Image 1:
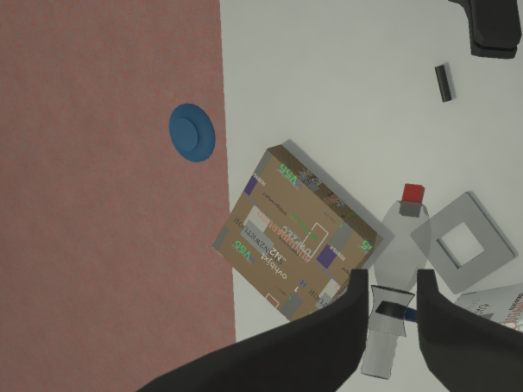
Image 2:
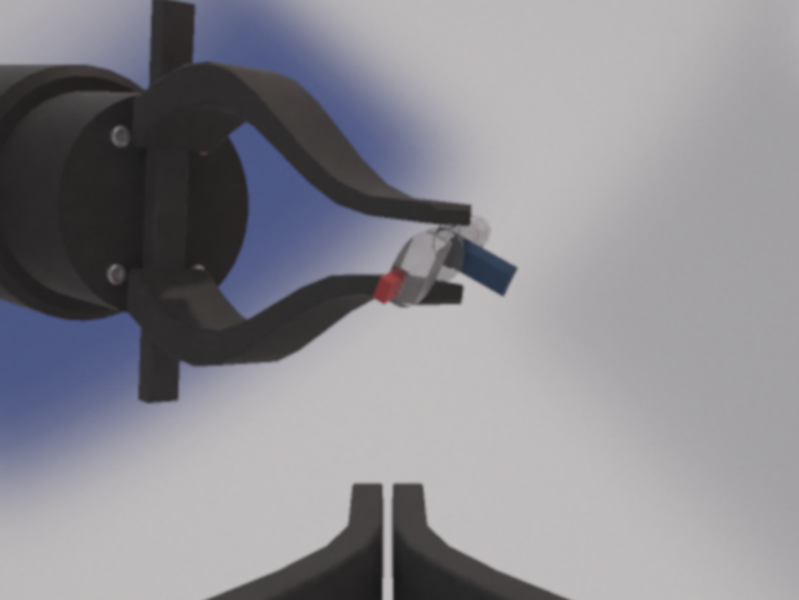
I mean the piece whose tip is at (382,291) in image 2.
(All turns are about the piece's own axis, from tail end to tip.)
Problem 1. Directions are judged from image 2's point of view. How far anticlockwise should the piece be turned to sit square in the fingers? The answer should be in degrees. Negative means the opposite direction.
23
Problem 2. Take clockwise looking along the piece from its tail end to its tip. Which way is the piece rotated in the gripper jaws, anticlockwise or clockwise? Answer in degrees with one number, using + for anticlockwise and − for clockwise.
23
